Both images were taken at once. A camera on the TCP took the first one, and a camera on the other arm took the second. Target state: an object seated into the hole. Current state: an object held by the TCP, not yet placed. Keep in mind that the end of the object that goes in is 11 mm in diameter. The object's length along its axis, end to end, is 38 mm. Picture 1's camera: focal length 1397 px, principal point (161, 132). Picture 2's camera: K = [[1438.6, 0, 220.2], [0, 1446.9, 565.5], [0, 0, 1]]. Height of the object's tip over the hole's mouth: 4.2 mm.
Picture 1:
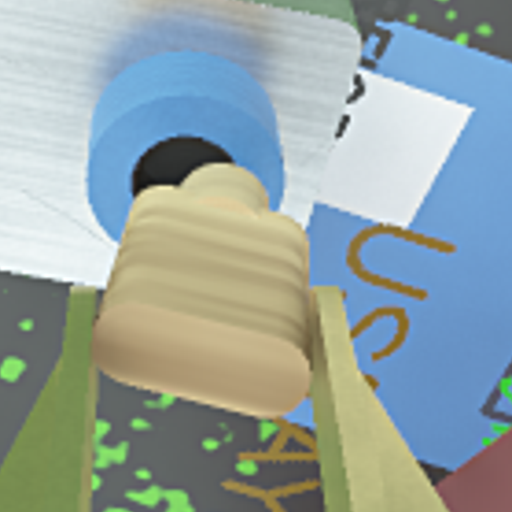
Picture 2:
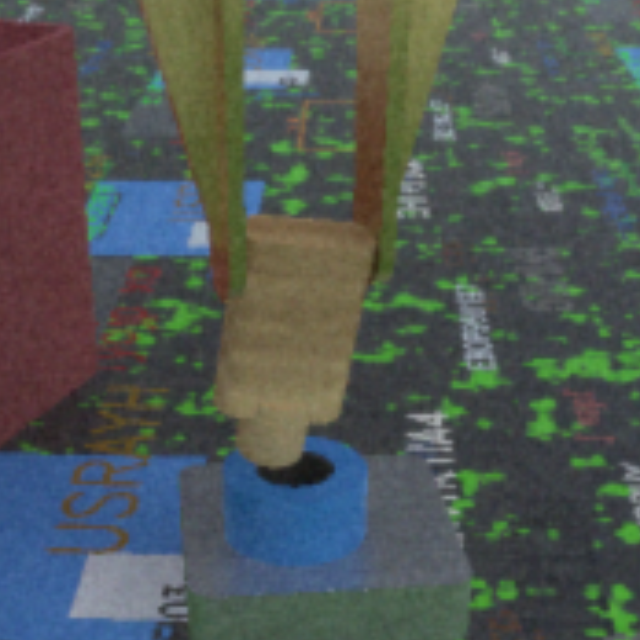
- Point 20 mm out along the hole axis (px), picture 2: (295, 353)
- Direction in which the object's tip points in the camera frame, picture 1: [0.09, -0.31, 0.95]

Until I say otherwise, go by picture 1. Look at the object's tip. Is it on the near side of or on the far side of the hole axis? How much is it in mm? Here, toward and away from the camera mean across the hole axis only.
Far side, 0.7 mm
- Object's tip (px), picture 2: (268, 447)

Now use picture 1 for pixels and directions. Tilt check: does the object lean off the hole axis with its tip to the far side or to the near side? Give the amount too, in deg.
Far side, 11.6 degrees

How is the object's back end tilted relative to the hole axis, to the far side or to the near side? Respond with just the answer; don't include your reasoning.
Near side
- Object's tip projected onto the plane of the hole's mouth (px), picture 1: (221, 187)

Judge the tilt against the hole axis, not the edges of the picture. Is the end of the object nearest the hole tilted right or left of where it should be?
right

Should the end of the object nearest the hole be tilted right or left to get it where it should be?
left
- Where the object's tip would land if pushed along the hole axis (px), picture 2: (268, 470)

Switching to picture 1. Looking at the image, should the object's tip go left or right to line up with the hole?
Left

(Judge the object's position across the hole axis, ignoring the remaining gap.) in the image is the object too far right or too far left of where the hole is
too far right
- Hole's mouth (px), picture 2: (294, 468)
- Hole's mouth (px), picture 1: (185, 183)
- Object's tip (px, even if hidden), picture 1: (222, 206)
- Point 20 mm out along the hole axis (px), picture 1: (188, 283)
